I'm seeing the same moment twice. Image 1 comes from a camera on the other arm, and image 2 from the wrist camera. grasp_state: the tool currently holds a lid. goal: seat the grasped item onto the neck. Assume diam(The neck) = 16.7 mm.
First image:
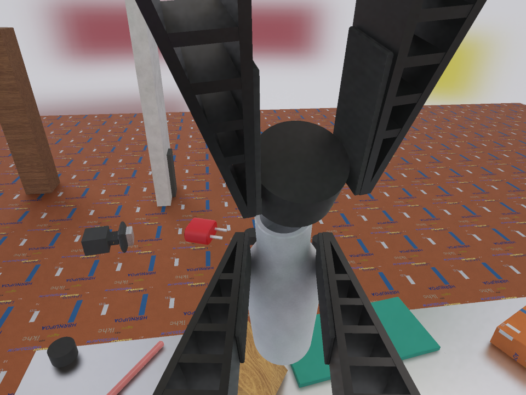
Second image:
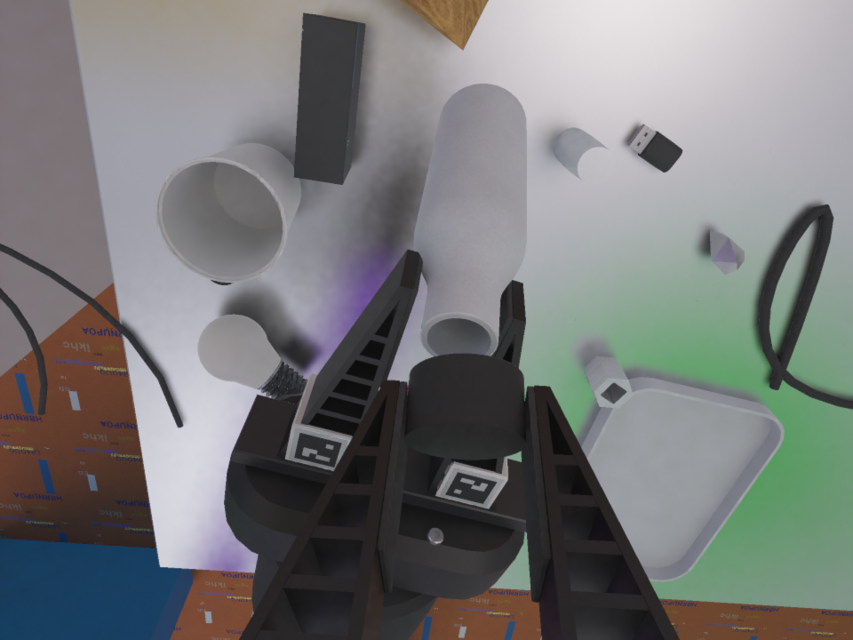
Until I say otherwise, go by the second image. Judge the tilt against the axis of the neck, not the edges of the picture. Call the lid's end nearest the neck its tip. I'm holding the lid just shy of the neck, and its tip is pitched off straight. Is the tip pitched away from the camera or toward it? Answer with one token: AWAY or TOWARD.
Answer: TOWARD
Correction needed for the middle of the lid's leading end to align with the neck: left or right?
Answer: left
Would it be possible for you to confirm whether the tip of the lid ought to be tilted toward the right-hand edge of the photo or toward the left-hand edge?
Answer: It ought to be tilted toward the right-hand edge.
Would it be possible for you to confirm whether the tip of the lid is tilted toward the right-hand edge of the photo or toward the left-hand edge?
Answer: It is tilted toward the left-hand edge.
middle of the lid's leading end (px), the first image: (291, 188)
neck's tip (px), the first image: (283, 213)
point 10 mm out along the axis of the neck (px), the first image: (283, 189)
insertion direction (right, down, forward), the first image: [0.04, 0.66, 0.75]
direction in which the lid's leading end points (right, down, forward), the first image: [-0.08, 0.46, 0.88]
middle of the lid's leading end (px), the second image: (466, 377)
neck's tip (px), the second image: (458, 340)
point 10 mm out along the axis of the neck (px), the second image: (454, 377)
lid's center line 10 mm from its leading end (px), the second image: (465, 425)
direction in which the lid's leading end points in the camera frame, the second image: [0.06, -0.87, 0.48]
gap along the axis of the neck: 10 mm
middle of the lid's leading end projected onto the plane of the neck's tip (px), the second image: (469, 340)
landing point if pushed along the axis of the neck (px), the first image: (291, 211)
